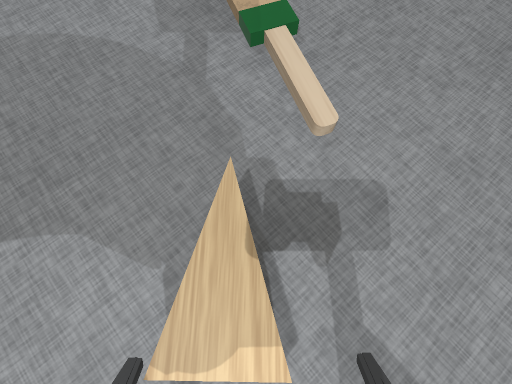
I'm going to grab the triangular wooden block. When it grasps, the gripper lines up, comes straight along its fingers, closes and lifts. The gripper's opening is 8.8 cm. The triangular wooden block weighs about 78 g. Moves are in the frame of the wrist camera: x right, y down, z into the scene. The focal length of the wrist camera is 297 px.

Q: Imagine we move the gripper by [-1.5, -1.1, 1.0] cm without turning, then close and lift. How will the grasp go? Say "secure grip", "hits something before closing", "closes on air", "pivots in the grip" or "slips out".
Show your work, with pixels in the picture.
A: Open fingertips: [117, 323] and [314, 319]
Their height above the table: 3.6 cm
Way in: clear.
The fingers overlap it by 1.1 cm from their tips.
Width at the pads: 5.0 cm
Once gripped, the pads press on it about 20° from head-on.
Weight: about 78 g
Center of mass: [226, 294]
The pads can hold that.
Answer: secure grip
